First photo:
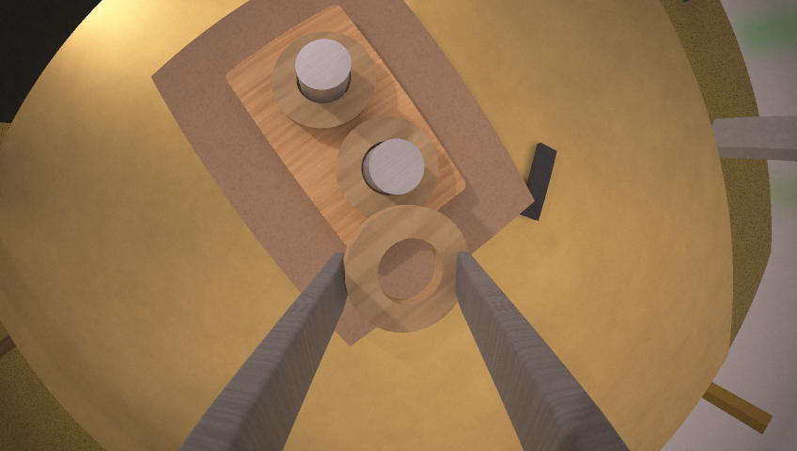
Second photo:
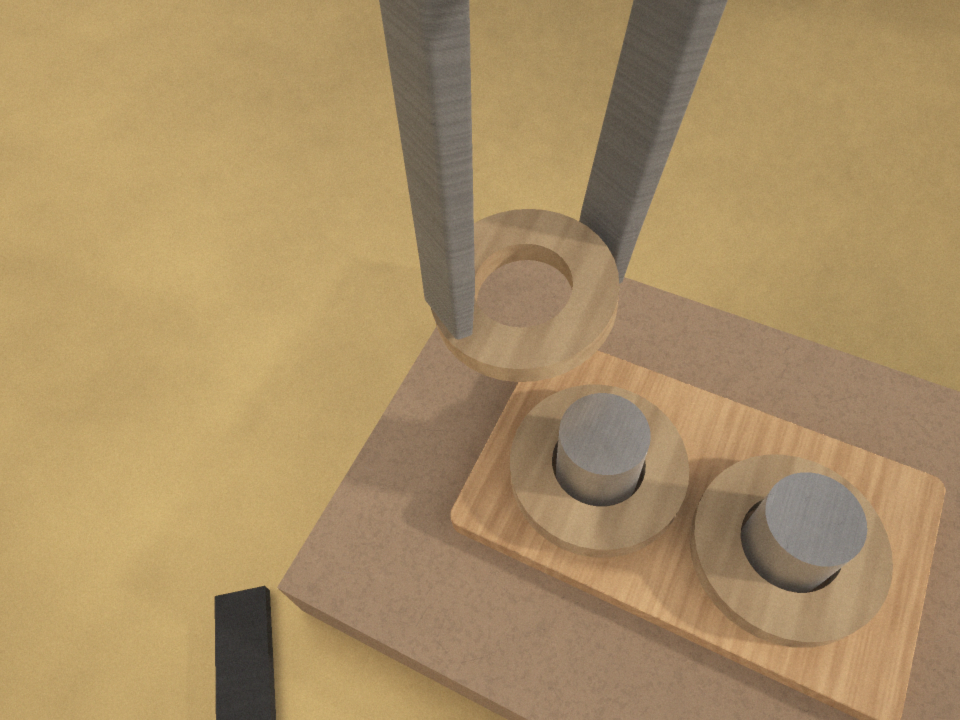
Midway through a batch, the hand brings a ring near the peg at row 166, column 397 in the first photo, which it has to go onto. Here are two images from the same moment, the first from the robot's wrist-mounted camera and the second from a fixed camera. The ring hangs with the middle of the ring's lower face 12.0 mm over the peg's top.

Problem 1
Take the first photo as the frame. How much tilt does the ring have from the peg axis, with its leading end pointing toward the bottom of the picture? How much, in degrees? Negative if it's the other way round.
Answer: 1
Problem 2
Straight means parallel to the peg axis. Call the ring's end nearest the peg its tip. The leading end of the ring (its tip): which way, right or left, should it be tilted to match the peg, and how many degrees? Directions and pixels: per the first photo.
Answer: Right, 5°
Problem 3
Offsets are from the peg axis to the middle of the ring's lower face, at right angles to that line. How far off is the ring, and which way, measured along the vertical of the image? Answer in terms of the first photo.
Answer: 42 mm toward the bottom
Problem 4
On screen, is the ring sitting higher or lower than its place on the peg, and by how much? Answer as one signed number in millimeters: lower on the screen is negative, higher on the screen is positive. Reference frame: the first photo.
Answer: -42 mm
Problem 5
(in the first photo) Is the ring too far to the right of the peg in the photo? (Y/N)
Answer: Y
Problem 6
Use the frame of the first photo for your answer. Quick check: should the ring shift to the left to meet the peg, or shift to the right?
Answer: It should shift to the left.
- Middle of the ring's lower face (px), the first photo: (405, 267)
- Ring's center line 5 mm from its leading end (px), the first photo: (408, 270)
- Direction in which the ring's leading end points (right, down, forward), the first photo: [-0.29, -0.12, 0.95]
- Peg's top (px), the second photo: (604, 432)
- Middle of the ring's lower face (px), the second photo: (524, 299)
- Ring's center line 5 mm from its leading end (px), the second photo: (523, 290)
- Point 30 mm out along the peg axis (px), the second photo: (615, 378)
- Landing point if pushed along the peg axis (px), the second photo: (524, 323)
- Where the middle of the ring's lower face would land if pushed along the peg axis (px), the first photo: (398, 260)
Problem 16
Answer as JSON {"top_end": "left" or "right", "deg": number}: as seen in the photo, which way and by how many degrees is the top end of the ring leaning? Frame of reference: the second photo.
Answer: {"top_end": "left", "deg": 3}
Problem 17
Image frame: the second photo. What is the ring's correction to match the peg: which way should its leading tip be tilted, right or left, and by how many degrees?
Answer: Left, 3 degrees
